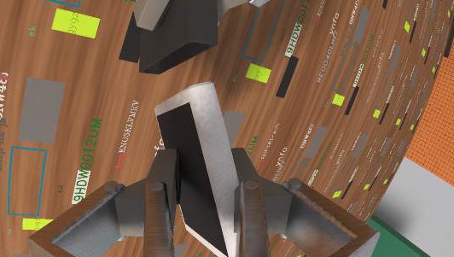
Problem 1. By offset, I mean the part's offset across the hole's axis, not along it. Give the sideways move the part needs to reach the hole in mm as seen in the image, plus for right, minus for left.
-3 mm
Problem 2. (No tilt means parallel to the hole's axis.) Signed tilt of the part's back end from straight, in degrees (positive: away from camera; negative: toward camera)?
+3°
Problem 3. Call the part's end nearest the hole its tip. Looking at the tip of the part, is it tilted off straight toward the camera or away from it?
Toward
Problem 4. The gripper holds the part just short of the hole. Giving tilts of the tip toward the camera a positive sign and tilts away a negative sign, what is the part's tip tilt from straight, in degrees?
+3°
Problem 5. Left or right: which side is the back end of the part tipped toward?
Right
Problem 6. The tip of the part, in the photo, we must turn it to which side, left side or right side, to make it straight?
right
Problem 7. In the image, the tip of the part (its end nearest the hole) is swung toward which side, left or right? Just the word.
left
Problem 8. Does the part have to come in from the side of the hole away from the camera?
No
